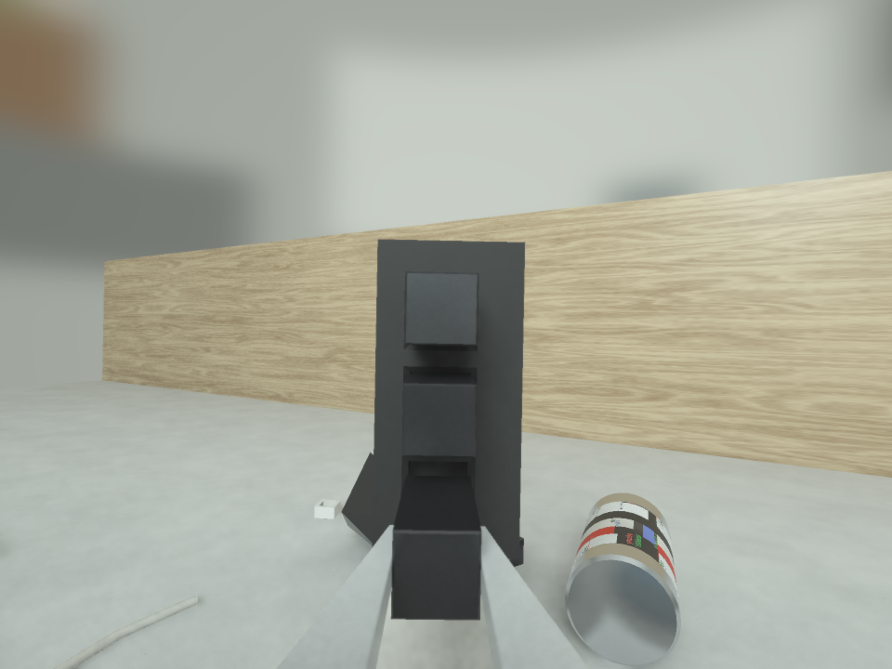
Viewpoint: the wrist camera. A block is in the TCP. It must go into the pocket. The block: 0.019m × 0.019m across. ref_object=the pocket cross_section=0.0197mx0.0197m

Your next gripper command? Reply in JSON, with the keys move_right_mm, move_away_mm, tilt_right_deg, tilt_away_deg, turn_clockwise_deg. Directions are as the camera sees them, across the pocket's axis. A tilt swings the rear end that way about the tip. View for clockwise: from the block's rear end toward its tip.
{"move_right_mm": 0.1, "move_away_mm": 0.0, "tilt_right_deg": 0, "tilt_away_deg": 0, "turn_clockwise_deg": 0}
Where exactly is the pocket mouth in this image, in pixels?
(438, 493)
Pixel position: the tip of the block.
(437, 507)
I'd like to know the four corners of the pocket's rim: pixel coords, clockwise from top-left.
(407, 462), (469, 463), (468, 525), (406, 524)
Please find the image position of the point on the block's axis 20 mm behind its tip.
(437, 536)
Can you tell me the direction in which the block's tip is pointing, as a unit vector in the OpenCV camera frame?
[-0.01, 0.00, 1.00]
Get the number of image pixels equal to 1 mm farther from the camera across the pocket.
3.1
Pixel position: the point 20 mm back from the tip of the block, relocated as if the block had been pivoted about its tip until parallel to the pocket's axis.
(437, 536)
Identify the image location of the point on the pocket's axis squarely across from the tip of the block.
(437, 507)
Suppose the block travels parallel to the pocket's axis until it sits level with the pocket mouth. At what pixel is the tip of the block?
(437, 493)
